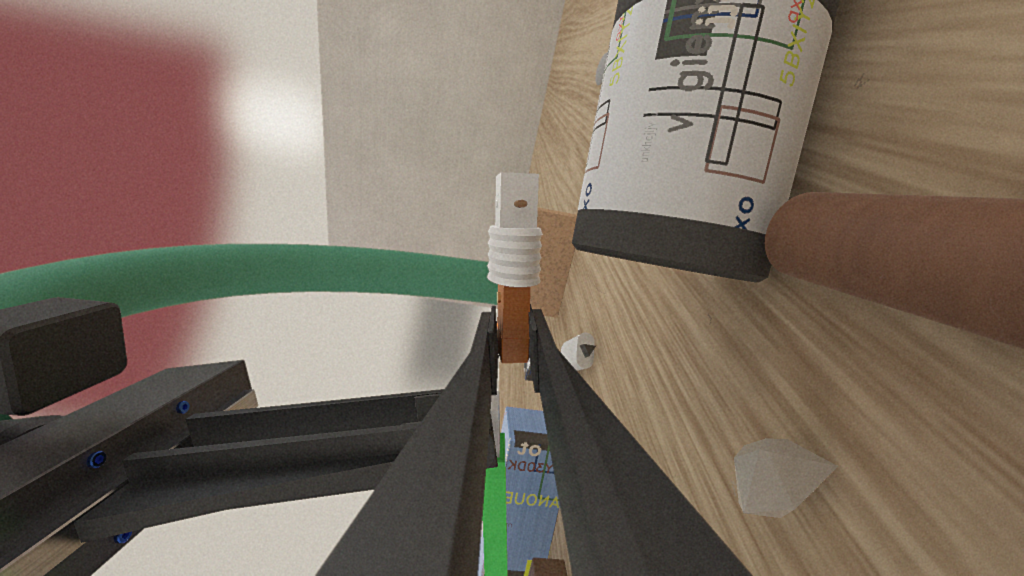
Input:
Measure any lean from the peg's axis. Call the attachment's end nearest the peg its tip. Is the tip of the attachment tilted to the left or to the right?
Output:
The tip is tilted to the left.
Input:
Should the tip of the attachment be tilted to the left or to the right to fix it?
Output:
The tip should be tilted to the right.
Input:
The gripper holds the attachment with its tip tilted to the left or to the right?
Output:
The tip is tilted to the left.
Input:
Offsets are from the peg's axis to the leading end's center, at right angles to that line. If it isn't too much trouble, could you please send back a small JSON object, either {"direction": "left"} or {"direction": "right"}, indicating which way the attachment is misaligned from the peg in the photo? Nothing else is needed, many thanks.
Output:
{"direction": "right"}
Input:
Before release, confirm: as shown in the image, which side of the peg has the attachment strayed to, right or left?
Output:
Right
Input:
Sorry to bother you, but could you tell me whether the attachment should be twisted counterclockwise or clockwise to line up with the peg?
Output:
Clockwise
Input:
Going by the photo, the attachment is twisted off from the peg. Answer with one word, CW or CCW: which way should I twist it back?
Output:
CW
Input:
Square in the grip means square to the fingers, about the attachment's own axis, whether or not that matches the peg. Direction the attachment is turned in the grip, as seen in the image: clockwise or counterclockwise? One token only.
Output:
counterclockwise
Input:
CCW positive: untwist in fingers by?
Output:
-7°
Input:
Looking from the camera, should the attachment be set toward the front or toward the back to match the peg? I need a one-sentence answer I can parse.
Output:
It should be set toward the front.
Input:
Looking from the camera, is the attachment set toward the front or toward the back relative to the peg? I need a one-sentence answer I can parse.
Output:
It is set toward the back.
